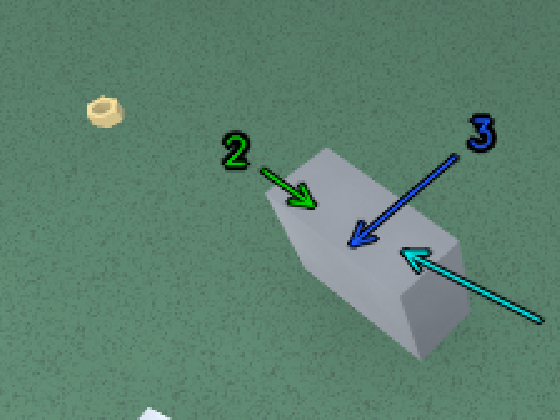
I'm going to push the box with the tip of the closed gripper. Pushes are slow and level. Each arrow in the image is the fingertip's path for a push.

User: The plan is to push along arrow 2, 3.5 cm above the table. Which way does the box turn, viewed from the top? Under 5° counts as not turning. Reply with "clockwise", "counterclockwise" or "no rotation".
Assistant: no rotation
